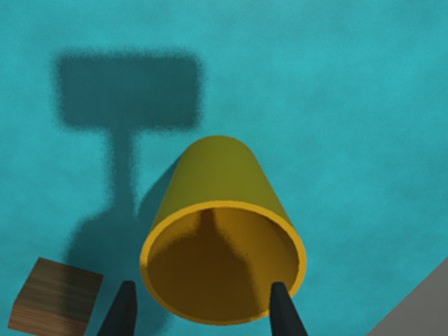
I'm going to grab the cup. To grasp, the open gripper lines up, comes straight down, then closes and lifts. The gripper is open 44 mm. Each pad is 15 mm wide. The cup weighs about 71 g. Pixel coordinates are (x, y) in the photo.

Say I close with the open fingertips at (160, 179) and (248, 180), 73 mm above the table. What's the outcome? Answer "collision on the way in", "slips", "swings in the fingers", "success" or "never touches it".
collision on the way in
